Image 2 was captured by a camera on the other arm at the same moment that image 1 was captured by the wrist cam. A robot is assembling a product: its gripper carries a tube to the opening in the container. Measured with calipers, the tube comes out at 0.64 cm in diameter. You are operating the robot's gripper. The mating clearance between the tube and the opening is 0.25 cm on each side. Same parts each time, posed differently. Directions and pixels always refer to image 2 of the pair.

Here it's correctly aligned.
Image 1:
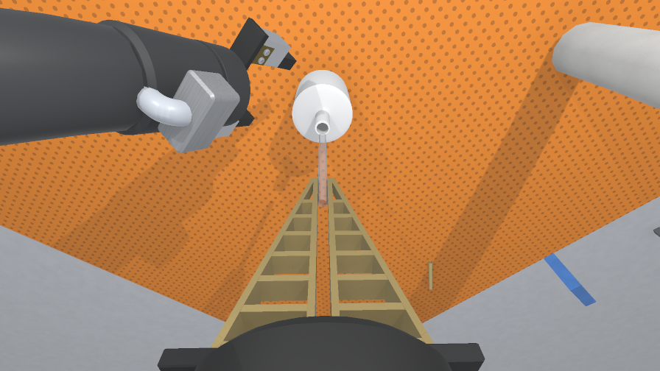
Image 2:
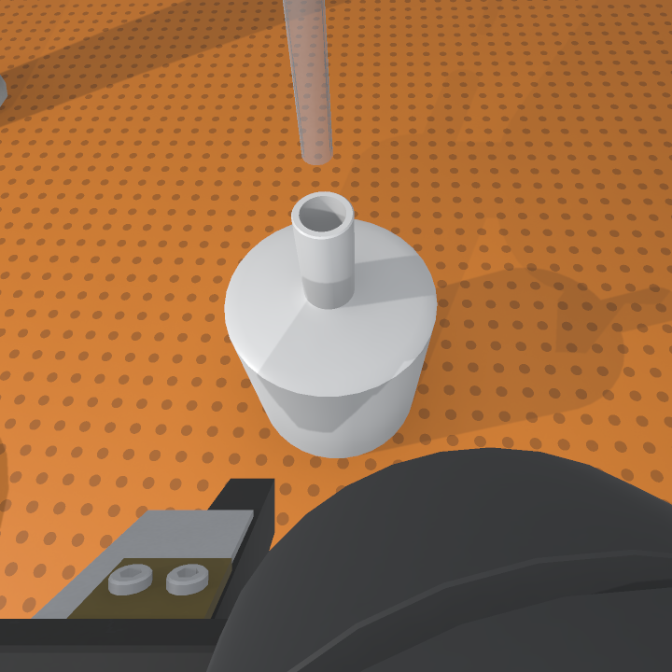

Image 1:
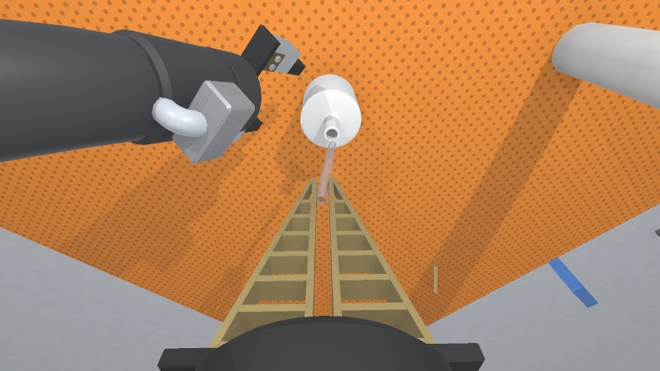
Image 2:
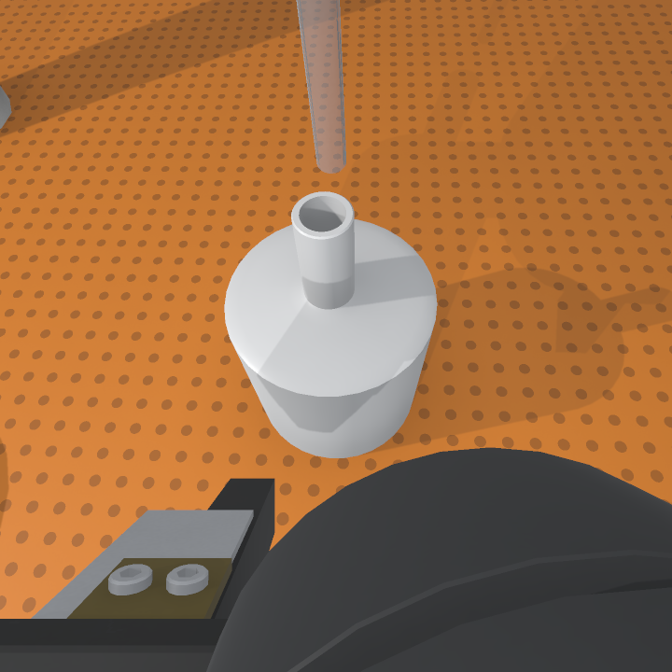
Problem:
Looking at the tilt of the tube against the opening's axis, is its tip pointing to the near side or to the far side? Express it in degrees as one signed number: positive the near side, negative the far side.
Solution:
-8
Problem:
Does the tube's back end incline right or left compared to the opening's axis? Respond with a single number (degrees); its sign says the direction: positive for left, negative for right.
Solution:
+1
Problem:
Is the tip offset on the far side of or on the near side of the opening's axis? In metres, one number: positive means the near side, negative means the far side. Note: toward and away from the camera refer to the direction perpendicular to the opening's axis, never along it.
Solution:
-0.0022
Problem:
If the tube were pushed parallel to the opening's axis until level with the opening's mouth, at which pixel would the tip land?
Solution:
(334, 205)

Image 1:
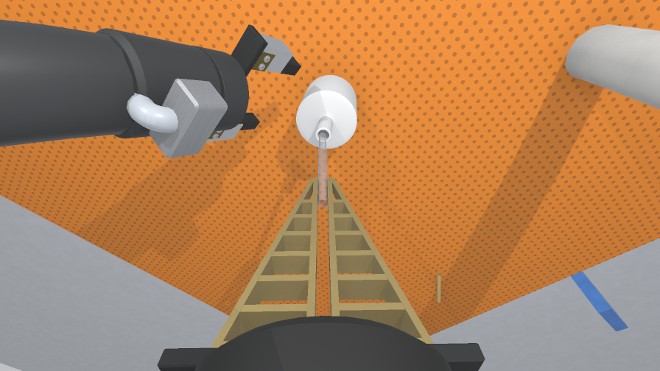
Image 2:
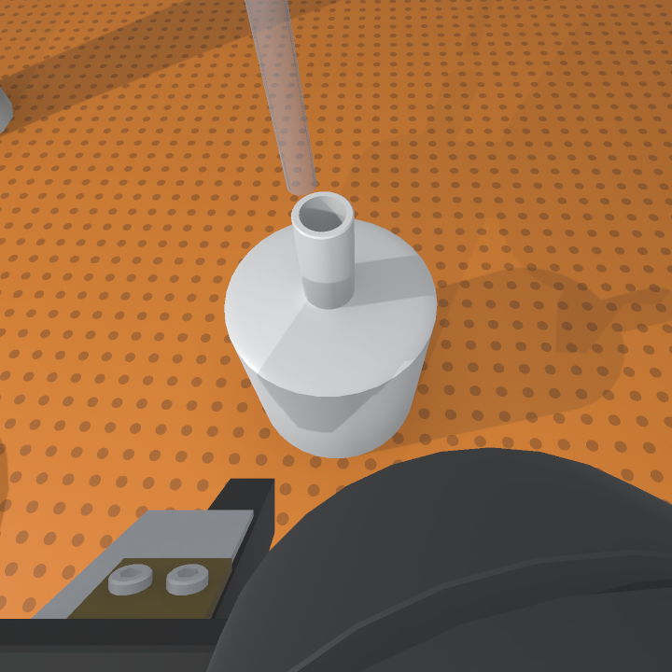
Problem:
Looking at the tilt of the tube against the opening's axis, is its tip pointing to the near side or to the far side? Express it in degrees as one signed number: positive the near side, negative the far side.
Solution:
+4
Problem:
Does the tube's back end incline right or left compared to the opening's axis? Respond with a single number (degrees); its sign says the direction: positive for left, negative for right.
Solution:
+3
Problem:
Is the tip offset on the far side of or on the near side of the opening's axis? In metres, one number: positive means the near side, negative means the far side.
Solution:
+0.0023
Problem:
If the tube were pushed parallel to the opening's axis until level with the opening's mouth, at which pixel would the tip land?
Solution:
(306, 222)

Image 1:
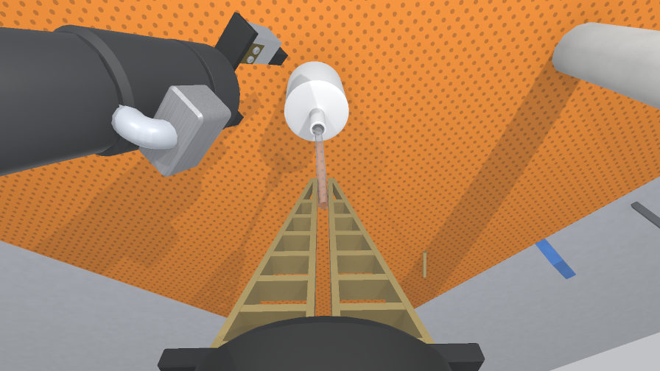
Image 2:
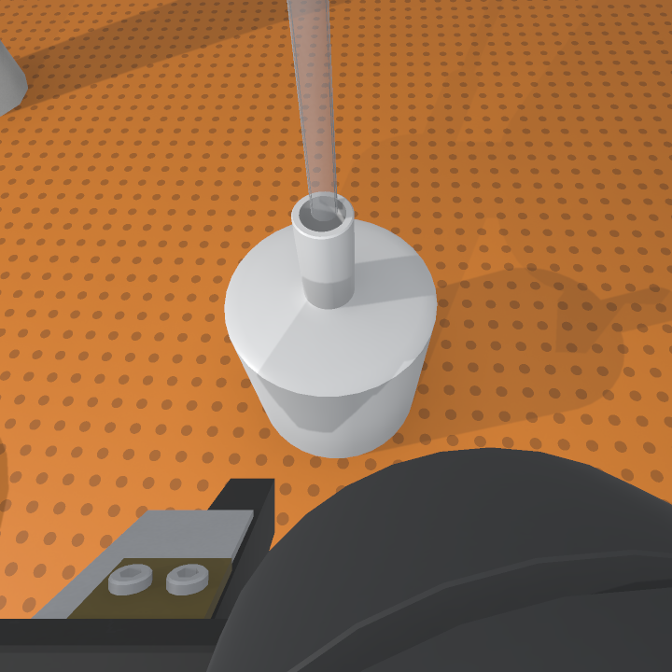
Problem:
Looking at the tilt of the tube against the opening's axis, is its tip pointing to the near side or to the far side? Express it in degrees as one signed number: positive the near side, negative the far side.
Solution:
0
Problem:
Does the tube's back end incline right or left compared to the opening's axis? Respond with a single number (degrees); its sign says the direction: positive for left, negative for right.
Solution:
0
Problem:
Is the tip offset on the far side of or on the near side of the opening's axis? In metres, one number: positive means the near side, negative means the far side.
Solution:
-0.0004
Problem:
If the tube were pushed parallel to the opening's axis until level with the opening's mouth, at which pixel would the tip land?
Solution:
(324, 212)
